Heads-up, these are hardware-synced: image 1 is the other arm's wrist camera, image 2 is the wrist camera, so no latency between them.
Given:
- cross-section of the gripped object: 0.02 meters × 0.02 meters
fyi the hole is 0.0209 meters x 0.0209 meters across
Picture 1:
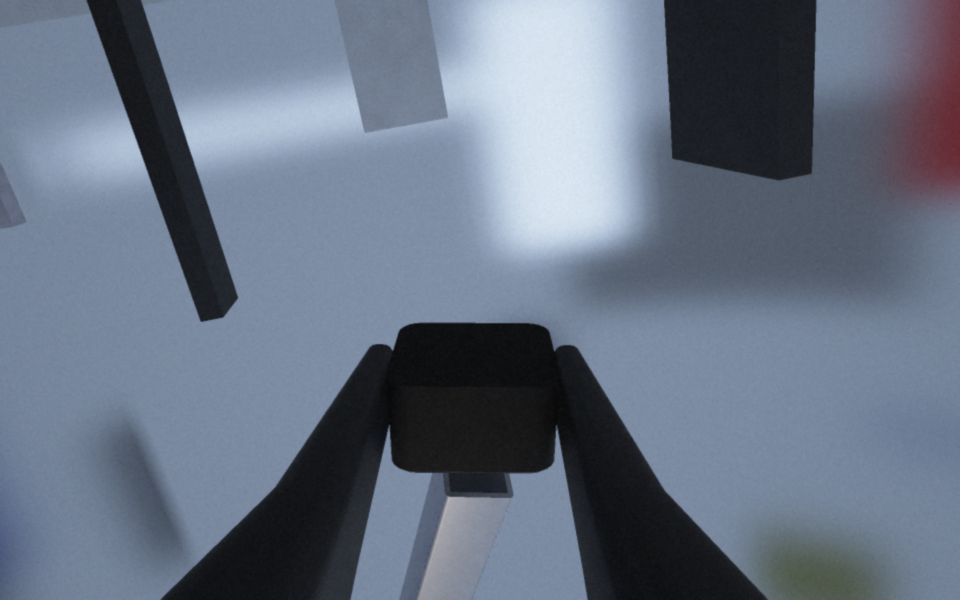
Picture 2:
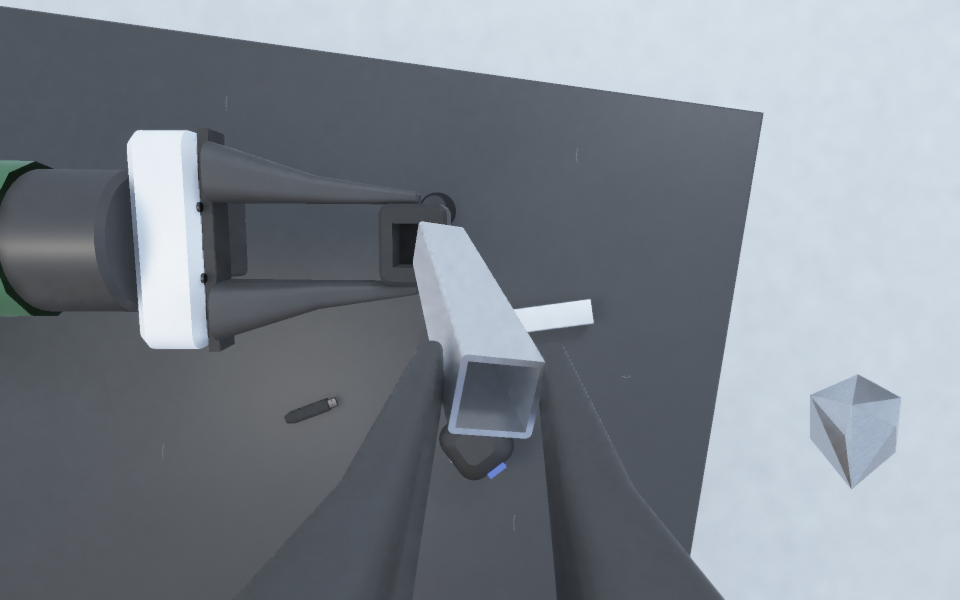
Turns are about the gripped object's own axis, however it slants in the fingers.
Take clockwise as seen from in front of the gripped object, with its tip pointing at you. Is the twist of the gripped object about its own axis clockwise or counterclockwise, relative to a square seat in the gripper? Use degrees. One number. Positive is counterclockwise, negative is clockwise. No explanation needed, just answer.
11
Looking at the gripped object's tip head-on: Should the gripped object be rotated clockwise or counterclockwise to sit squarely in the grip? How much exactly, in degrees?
Clockwise, 11°
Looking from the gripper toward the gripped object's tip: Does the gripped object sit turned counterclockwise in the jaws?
No
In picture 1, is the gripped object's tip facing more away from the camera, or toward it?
Toward
